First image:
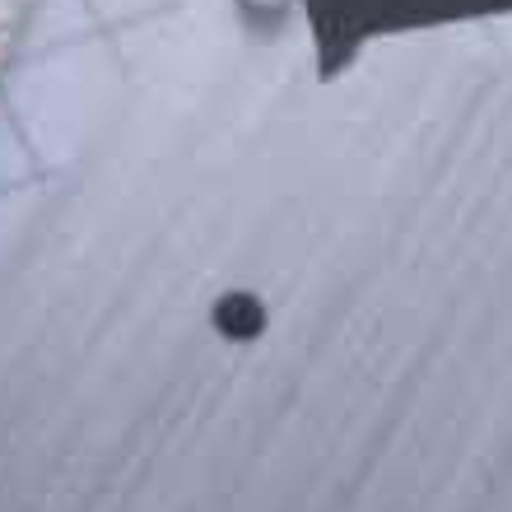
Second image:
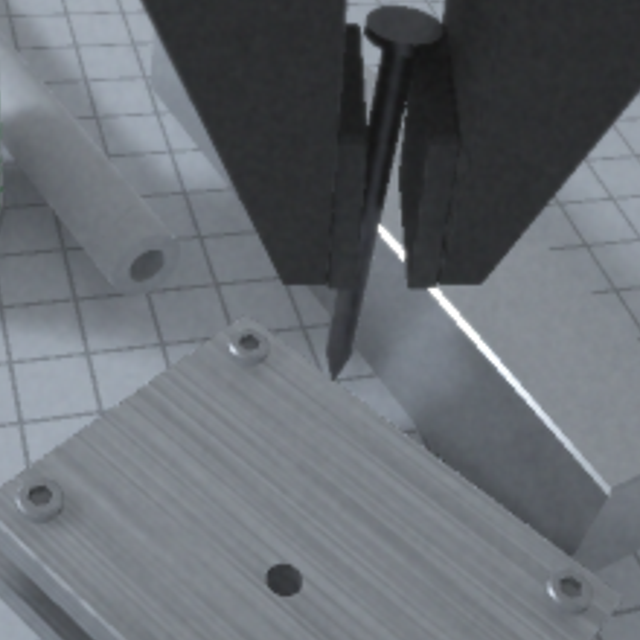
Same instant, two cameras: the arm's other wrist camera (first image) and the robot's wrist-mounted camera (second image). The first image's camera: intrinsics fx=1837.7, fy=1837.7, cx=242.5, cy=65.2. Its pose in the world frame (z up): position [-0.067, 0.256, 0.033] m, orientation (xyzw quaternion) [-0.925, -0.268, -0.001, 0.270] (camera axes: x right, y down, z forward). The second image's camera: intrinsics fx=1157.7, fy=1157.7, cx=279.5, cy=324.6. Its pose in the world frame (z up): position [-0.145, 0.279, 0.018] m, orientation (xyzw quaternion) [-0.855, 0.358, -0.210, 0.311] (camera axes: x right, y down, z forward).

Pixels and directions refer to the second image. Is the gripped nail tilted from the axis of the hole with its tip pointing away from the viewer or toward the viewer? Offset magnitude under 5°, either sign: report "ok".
ok
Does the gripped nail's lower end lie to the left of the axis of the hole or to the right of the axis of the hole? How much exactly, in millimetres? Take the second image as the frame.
left, 0.5 mm
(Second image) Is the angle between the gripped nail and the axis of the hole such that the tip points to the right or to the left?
right
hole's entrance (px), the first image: (239, 316)
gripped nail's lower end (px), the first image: (321, 82)
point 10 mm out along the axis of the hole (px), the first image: (258, 266)
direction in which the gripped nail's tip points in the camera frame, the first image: [-0.21, 0.53, 0.83]
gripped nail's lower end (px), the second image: (332, 380)
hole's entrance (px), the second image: (284, 580)
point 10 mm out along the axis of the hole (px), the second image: (296, 534)
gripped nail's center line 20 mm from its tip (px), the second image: (365, 218)
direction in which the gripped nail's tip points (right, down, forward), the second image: [-0.11, 0.73, 0.67]
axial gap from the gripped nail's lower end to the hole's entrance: 37.6 mm
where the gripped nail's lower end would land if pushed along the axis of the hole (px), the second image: (280, 581)
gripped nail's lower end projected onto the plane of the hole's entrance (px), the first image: (236, 310)
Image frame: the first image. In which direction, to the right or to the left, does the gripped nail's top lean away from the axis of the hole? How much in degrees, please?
Unclear from this view: somewhere between 15° left and 13° right. I'd look again from closer, or from another side.
